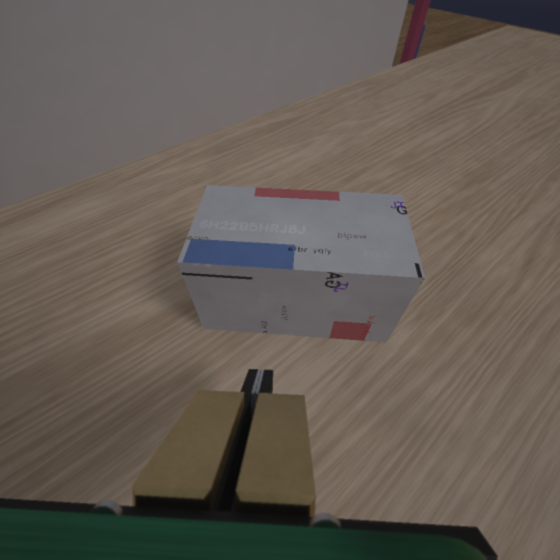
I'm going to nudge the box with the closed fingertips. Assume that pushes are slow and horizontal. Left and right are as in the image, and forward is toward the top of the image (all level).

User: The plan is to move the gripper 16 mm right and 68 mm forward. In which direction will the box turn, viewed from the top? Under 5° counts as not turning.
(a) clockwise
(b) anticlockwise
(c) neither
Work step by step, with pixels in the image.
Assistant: The push goes from [260, 389] to [294, 265].
In the image, it goes mostly up.
The center of mass is at [298, 265]. Projected to the push's height, it's at [299, 247].
The push's line passes through the center of mass.
Pushing up, through the center of mass, slides it with almost no turn.
Answer: c

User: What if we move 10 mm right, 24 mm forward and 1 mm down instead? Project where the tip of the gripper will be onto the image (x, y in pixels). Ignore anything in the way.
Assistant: [284, 339]
